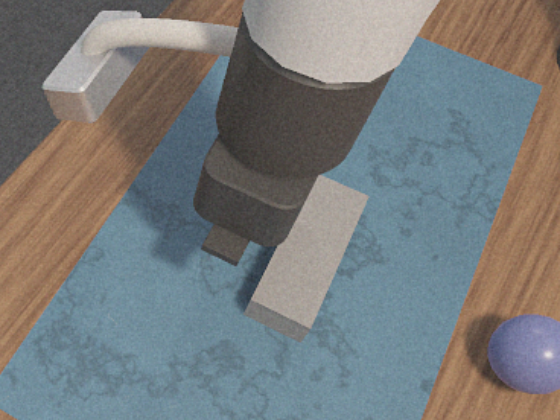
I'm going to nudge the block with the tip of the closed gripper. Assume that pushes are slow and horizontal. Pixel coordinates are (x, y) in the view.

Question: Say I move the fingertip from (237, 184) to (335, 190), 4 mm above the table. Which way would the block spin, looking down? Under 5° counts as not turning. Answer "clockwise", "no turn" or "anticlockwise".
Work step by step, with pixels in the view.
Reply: In the view, it goes mostly right.
The center of mass is at (307, 254). Projected to the push's height, it's at (305, 258).
The push's line passes above the center of mass.
Pushing right, above the center of mass, turns it clockwise.
Answer: clockwise
